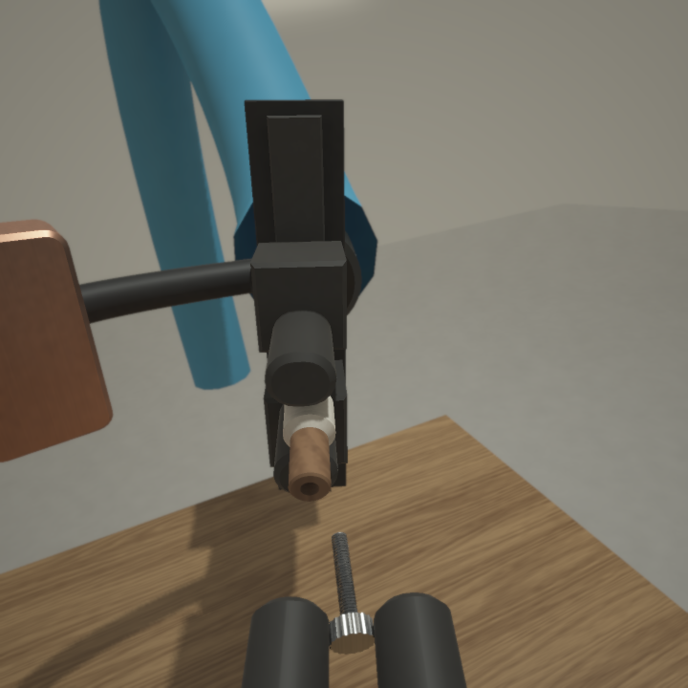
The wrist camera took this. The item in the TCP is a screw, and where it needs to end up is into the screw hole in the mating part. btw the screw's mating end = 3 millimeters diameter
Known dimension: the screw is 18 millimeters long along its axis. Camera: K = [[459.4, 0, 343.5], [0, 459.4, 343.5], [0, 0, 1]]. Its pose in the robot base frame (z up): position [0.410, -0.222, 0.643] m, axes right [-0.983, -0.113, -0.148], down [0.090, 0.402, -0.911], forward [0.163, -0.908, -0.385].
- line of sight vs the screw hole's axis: 51°
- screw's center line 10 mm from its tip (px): (346, 590)

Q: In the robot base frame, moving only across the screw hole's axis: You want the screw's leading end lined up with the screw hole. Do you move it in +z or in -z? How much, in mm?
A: 11 mm +z
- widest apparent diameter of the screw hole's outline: 19 px
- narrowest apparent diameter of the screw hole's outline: 13 px
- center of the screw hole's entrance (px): (309, 488)

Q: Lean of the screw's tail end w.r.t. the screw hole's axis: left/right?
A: right

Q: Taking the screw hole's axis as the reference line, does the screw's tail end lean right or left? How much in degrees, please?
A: 3° right

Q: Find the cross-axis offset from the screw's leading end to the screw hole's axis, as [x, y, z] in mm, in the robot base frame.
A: [3.1, 2.6, 11.0]
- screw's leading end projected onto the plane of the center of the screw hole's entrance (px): (338, 524)

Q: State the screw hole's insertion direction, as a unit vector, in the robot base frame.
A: [0.15, -0.97, 0.19]
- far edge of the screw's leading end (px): (339, 540)

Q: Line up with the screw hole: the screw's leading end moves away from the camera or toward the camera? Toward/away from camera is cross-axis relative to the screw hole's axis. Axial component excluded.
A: toward

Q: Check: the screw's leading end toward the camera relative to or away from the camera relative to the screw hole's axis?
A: away
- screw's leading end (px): (339, 536)
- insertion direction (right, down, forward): [-0.07, -0.55, 0.83]
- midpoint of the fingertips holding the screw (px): (351, 614)

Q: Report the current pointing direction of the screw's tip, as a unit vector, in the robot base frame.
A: [0.20, -0.95, 0.23]
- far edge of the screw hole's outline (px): (310, 495)
